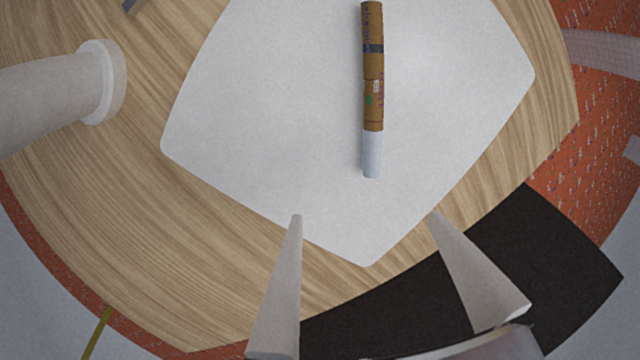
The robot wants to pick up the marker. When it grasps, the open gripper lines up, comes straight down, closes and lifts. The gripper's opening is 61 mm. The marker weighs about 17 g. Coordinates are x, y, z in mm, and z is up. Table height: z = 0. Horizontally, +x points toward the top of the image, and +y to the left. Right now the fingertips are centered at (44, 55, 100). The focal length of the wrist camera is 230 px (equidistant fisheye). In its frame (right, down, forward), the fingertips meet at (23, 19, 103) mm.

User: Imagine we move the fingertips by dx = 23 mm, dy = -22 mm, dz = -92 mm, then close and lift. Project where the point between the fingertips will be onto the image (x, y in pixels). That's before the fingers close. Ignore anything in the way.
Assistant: (373, 125)

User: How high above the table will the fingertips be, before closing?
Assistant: 8 mm

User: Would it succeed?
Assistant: Yes
